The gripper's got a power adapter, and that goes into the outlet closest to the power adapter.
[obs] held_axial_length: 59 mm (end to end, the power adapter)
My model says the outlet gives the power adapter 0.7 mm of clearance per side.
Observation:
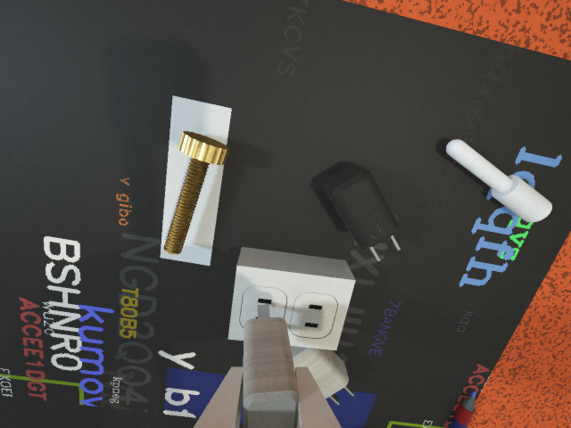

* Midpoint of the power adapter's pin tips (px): (262, 314)
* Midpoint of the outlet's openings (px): (263, 310)
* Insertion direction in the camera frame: [-0.03, -0.32, 0.95]
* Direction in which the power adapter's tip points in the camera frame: [-0.13, -0.37, 0.92]
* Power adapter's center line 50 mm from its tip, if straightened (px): (257, 396)
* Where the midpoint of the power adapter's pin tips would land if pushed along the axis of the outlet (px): (263, 311)
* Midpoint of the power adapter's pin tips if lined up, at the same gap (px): (263, 313)
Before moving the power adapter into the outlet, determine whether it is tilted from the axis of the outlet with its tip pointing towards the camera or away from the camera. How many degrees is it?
Towards, 2.6 degrees
